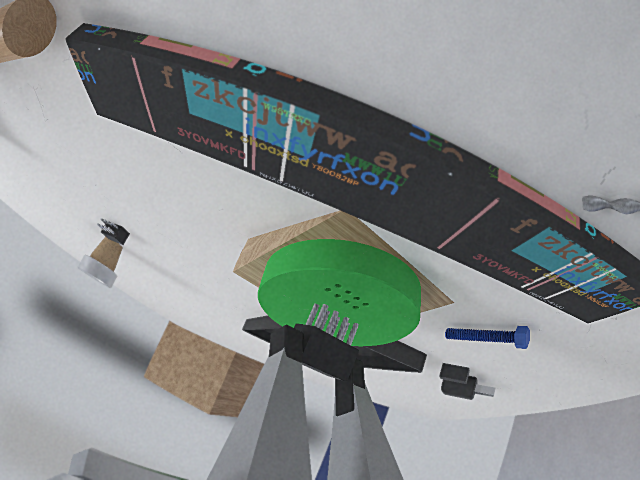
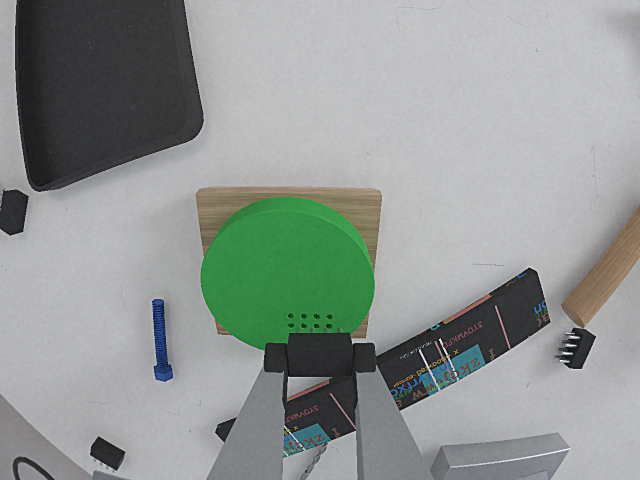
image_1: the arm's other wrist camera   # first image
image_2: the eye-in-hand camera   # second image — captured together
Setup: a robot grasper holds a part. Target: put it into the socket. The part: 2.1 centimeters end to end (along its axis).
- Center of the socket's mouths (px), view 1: (347, 297)
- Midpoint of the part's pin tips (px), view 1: (337, 314)
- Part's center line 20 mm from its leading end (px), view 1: (315, 367)
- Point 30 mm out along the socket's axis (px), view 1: (334, 375)
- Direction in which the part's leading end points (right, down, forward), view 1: [0.37, -0.84, 0.40]
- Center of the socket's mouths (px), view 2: (309, 321)
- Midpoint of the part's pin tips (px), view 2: (319, 336)
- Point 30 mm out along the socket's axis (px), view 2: (308, 378)
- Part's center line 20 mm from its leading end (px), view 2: (320, 362)
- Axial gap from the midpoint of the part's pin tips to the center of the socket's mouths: 8.7 mm
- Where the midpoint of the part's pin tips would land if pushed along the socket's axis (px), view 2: (319, 321)
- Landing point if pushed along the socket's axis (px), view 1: (340, 293)

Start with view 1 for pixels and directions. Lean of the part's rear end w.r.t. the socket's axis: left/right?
Left

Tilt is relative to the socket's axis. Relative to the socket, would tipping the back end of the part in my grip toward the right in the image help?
Yes

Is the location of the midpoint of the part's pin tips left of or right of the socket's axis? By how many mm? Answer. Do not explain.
Left, 2.8 mm

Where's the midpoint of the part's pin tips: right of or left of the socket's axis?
Left

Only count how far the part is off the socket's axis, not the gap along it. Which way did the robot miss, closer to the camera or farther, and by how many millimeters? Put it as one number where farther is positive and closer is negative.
-2.4 mm

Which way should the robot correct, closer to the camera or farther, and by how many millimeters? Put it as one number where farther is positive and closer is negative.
+2.4 mm

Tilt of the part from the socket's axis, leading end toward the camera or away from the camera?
Toward

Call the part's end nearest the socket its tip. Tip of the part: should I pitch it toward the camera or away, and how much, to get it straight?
Away, 12°

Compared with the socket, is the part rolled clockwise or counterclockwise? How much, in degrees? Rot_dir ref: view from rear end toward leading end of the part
Counterclockwise, 1°
